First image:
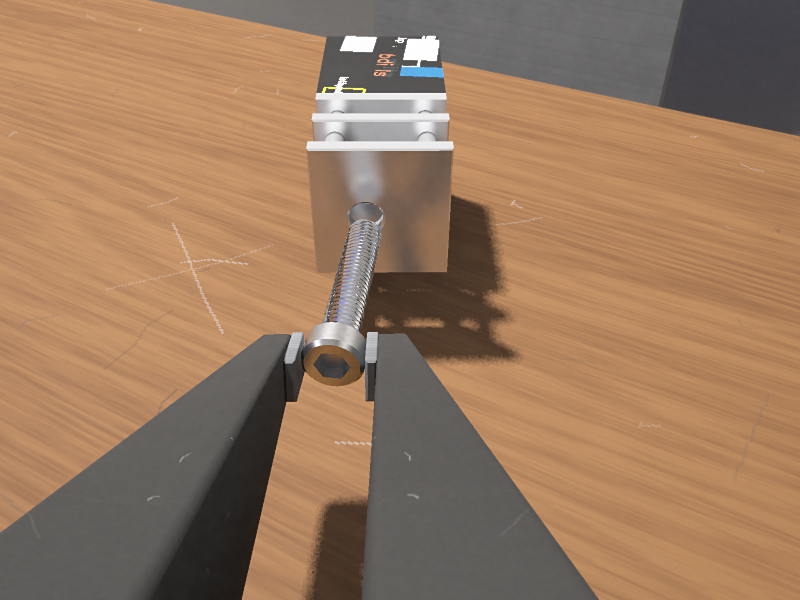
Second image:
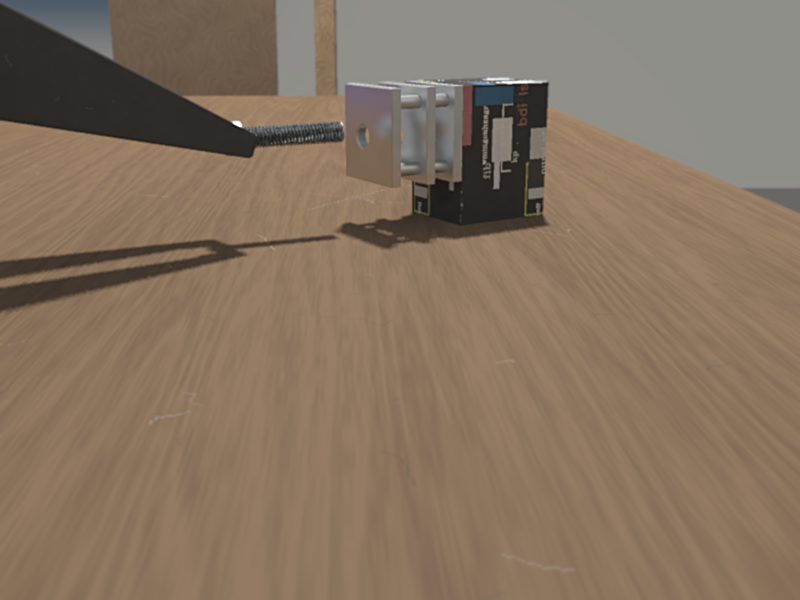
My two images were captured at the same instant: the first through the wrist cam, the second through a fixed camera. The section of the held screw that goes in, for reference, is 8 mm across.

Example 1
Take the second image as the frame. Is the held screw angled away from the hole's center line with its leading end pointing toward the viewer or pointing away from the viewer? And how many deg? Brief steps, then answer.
If it were straight, the held screw would be seen about 61° from end-on
It's seen about 67° from end-on
Its back end leans 67 - 61 = 6° away from the viewer, so its leading end points toward the viewer
Answer: 6 degrees toward
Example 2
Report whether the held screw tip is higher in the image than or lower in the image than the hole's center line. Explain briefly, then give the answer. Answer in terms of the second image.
Leading end at (340, 132), hole at (362, 136)
Gap along the axis ≈ 9.4 mm
Pushed straight in, it lands at (362, 130)
Its miss has a component of 5.9 px toward the top of the picture
Scale that way ≈ 2.69 px/mm
Offset = 5.9 / 2.69 = 2.2 mm
Answer: higher
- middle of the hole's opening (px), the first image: (365, 218)
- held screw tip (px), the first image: (365, 232)
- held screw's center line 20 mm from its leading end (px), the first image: (352, 285)
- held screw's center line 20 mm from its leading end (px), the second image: (290, 135)
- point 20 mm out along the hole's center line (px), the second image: (315, 139)
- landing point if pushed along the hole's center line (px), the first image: (366, 211)
